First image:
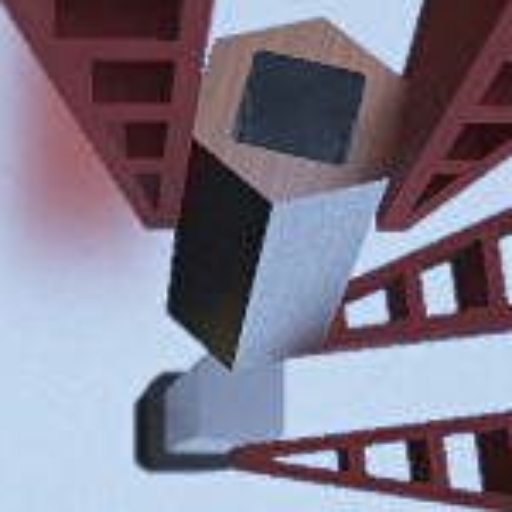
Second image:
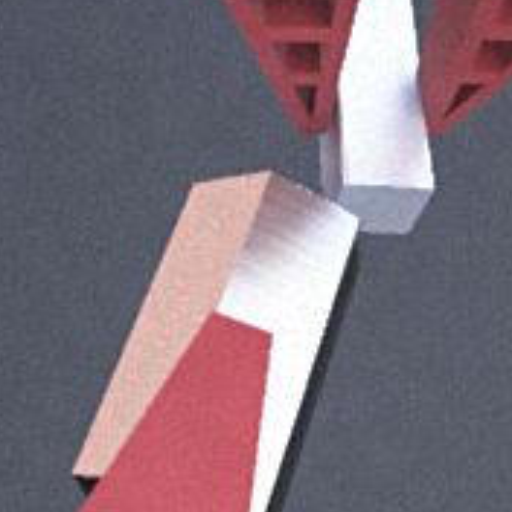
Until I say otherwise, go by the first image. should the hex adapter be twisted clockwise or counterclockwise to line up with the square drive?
counterclockwise
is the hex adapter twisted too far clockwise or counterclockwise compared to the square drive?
clockwise
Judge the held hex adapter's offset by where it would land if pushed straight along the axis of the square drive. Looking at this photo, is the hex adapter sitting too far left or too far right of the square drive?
It's sitting too far right.
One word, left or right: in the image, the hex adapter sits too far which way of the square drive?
right
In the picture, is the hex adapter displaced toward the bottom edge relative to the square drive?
No
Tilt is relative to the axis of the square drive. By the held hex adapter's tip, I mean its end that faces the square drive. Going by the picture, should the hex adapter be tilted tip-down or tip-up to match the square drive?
tip-up
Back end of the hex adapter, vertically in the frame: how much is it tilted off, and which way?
20°, up
